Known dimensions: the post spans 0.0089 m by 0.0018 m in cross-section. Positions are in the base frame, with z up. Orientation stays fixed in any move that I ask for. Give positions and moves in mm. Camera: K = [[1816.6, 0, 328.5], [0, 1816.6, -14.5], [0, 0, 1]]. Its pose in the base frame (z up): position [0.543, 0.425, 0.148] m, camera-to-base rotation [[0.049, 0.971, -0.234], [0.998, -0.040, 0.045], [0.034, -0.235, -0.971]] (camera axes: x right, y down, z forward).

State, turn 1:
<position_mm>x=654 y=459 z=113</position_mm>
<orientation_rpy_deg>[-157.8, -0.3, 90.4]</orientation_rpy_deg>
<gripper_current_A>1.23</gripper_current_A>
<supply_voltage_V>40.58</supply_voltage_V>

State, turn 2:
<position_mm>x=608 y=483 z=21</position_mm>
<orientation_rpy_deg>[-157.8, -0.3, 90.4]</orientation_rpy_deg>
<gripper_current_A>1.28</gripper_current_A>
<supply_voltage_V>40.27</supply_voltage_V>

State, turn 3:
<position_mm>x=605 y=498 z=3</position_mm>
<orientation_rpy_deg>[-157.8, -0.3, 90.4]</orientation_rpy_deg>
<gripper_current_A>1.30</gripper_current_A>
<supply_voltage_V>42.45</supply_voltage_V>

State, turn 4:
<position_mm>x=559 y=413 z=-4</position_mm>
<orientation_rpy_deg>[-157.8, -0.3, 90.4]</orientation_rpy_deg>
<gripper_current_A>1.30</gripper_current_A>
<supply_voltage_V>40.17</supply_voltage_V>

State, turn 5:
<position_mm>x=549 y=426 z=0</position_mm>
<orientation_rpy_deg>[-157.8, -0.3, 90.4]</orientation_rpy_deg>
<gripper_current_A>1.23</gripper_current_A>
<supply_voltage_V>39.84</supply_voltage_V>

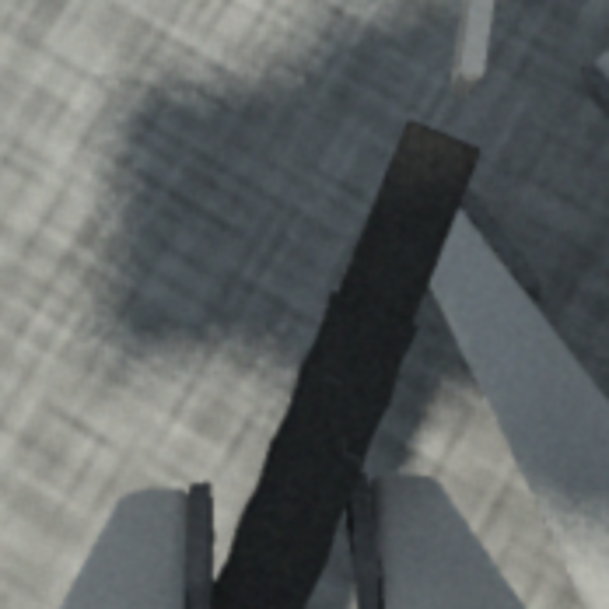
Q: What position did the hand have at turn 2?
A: x=608 y=483 z=21
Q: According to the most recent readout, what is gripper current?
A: 1.23 A
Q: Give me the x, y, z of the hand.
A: x=549 y=426 z=0
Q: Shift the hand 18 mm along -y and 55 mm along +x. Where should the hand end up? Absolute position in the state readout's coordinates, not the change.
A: x=604 y=408 z=0
